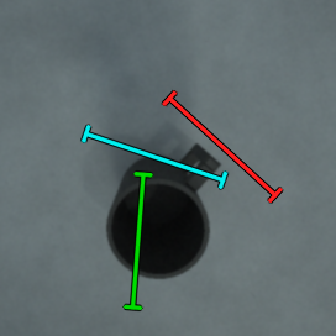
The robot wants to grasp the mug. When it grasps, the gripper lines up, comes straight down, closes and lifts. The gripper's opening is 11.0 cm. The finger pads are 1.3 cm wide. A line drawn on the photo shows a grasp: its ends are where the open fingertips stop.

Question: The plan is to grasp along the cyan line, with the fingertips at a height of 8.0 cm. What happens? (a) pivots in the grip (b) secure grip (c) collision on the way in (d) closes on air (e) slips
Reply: b
